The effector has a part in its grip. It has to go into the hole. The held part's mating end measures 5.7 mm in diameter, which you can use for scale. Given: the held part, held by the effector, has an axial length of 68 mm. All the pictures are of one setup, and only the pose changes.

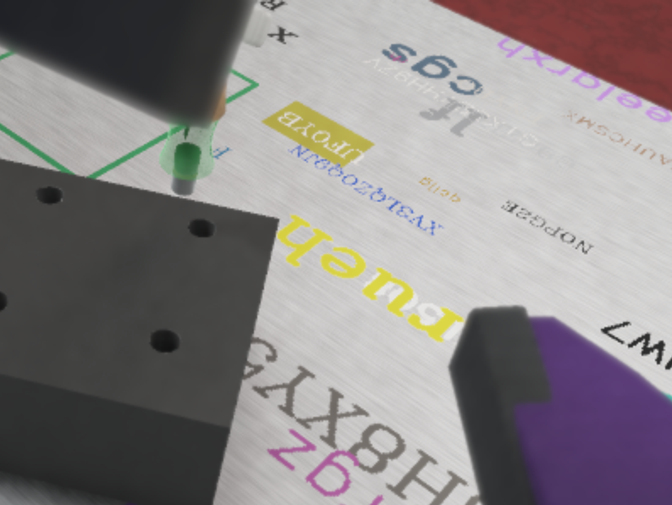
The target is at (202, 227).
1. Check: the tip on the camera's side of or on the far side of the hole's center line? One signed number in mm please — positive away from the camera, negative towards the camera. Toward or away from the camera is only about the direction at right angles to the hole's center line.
2
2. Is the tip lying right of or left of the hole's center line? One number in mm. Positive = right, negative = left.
-6
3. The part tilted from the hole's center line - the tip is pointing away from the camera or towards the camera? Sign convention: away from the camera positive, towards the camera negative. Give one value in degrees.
2
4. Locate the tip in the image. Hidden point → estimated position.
(182, 188)
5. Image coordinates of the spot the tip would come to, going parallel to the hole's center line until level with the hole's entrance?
(179, 218)

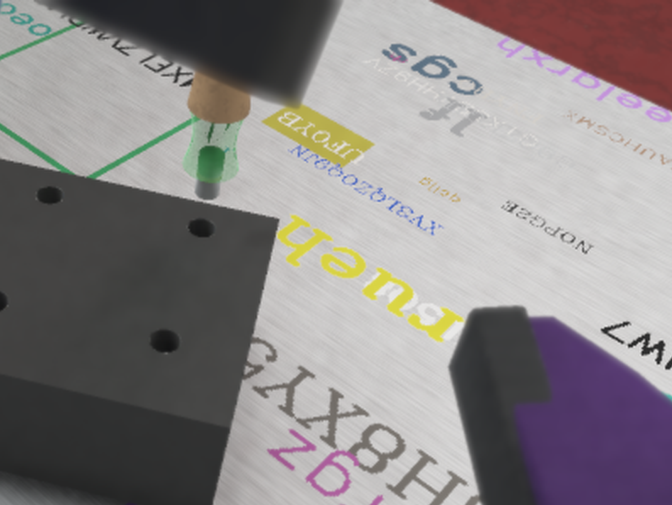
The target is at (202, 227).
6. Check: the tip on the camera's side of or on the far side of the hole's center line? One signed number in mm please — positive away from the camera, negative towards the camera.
0
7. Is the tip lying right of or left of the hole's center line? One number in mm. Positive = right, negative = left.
0
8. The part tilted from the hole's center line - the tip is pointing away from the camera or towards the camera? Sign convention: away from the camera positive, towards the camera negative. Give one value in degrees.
0
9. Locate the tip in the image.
(206, 192)
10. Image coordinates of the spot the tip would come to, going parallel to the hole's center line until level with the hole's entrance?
(202, 227)

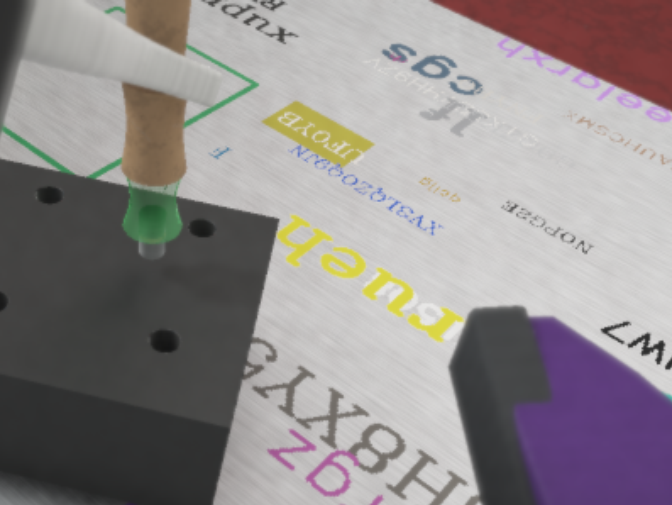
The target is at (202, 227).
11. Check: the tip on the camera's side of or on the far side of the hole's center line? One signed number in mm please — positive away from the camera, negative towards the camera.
-16
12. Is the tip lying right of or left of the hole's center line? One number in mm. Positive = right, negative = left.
-11
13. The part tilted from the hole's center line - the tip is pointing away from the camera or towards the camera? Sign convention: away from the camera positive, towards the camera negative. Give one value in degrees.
-1
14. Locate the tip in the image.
(151, 251)
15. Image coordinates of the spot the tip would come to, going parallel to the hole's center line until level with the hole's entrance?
(150, 267)

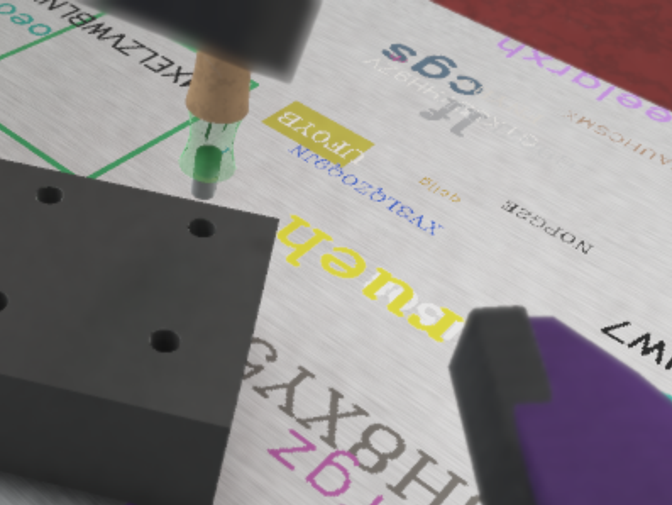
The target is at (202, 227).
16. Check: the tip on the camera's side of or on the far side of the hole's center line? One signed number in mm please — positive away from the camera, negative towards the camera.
-2
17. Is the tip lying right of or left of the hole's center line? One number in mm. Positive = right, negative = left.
-1
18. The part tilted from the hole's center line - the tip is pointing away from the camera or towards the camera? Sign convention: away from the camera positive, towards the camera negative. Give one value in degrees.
1
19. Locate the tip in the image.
(202, 192)
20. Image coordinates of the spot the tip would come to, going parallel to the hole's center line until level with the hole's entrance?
(197, 232)

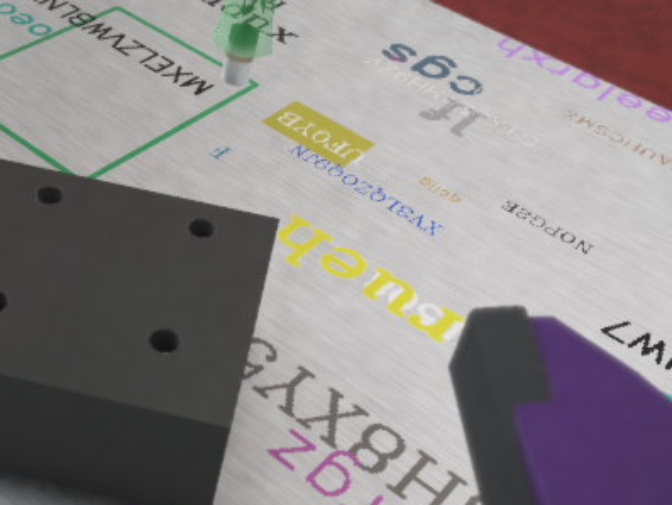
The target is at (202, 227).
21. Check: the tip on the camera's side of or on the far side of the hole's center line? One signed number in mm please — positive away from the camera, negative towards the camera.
5
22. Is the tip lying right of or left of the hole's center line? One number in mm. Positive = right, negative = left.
2
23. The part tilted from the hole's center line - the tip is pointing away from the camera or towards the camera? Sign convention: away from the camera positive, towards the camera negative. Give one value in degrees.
-7
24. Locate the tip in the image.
(234, 80)
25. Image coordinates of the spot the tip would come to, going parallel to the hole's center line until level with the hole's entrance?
(214, 216)

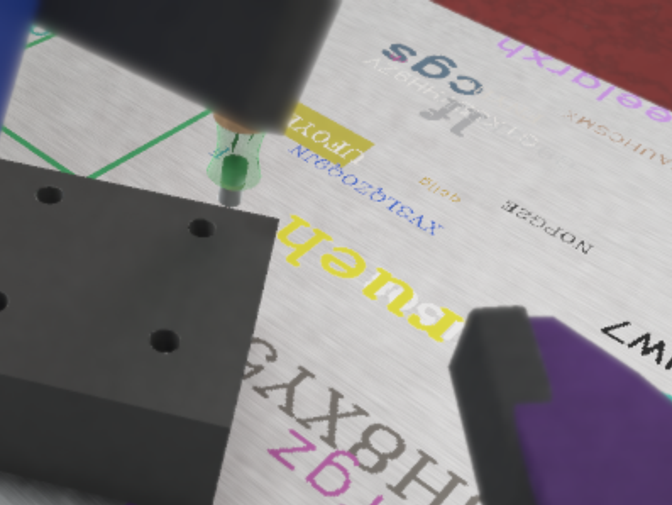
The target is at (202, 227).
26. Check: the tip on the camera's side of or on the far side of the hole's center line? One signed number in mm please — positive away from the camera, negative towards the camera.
4
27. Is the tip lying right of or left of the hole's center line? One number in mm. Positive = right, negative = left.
5
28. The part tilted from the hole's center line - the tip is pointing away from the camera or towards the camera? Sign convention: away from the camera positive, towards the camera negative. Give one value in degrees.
0
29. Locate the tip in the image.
(229, 199)
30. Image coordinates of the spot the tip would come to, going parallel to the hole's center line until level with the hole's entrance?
(226, 219)

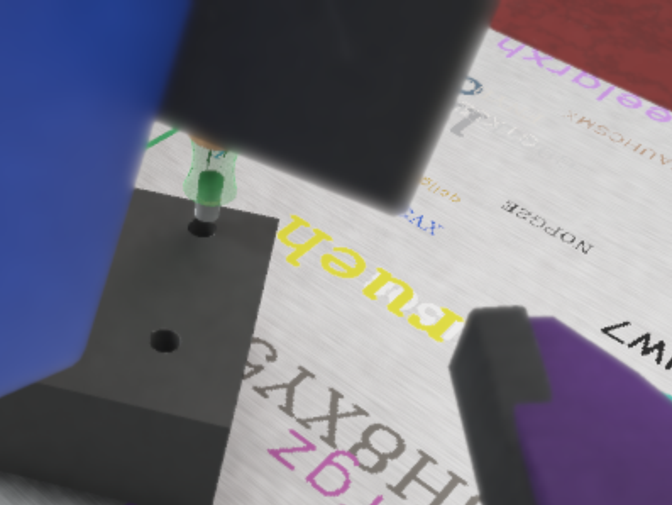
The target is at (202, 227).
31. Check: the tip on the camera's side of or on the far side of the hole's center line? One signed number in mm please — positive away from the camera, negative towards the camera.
1
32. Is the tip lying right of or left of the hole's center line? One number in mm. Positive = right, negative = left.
1
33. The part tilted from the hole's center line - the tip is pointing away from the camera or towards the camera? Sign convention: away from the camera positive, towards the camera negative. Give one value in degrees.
0
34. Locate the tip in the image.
(206, 214)
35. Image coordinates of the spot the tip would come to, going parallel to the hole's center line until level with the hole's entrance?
(205, 224)
